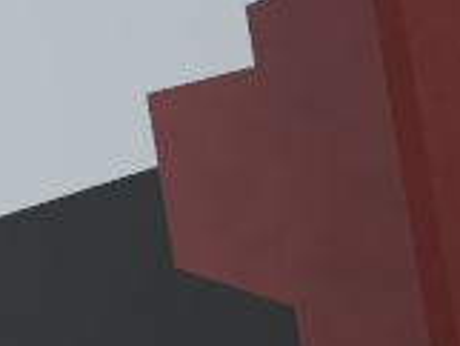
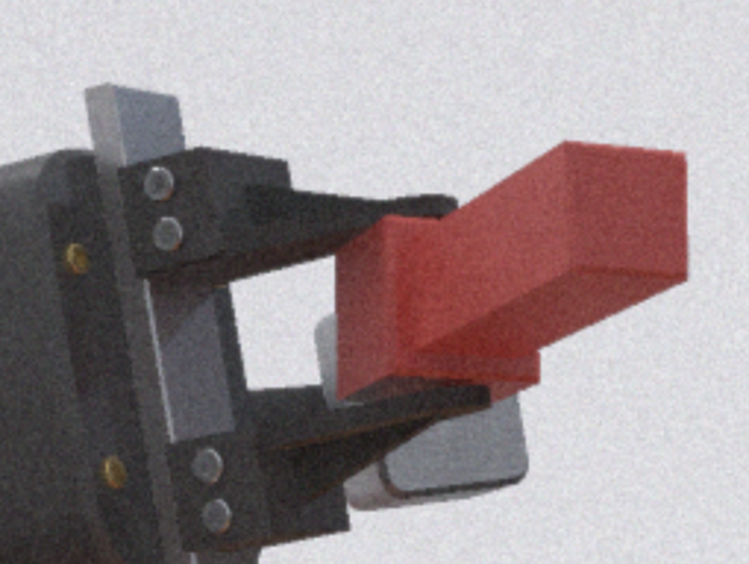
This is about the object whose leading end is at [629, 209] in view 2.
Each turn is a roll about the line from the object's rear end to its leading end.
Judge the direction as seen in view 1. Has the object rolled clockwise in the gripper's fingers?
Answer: No
